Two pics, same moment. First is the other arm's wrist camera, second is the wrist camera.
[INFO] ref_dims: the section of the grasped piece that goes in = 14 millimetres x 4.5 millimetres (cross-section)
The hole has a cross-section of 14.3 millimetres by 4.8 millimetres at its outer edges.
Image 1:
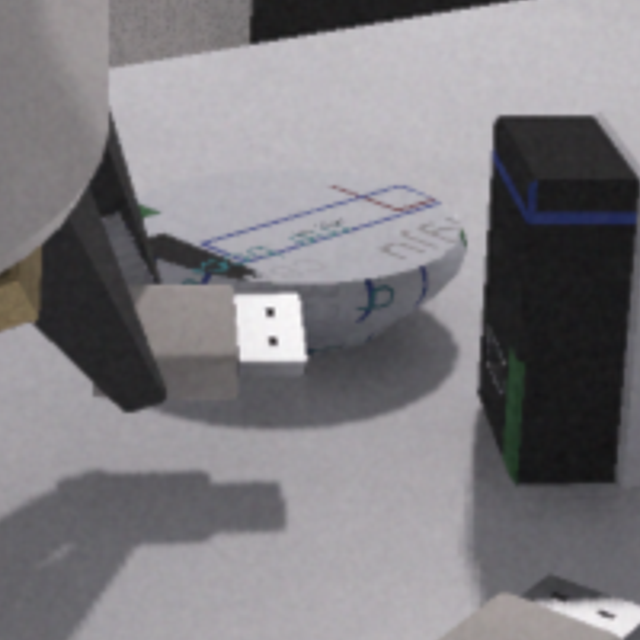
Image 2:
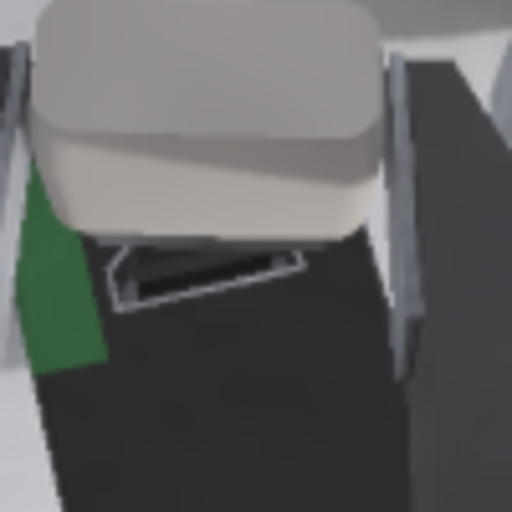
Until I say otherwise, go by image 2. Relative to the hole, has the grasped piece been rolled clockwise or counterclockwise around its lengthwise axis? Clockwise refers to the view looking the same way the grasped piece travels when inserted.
clockwise
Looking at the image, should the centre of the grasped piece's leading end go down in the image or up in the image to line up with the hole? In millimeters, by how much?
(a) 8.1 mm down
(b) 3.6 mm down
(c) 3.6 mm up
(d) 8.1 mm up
c
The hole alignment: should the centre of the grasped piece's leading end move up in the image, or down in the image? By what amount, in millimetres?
up, 3.6 mm
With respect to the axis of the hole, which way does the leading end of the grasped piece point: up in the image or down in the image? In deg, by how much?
0.0 degrees
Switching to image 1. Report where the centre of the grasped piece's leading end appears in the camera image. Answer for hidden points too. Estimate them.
[302, 339]
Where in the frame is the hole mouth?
[496, 361]
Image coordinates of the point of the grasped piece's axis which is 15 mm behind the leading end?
[190, 341]
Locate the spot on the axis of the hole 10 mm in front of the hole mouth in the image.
[424, 362]
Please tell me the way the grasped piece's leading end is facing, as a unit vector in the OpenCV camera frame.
[0.98, 0.00, 0.21]
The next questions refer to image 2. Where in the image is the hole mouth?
[202, 257]
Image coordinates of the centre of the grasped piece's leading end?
[211, 215]
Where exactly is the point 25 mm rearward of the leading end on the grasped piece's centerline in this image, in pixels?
[207, 83]
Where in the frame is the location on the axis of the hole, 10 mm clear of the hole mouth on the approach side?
[200, 226]
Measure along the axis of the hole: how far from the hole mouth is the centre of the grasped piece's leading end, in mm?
26.9 mm
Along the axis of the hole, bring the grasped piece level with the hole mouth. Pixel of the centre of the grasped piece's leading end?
[214, 302]
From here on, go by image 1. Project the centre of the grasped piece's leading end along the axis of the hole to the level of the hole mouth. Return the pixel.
[497, 336]
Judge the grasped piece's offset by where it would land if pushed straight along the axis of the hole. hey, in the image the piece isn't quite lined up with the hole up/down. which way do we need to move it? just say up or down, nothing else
down
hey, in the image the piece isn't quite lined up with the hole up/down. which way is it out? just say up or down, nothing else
up
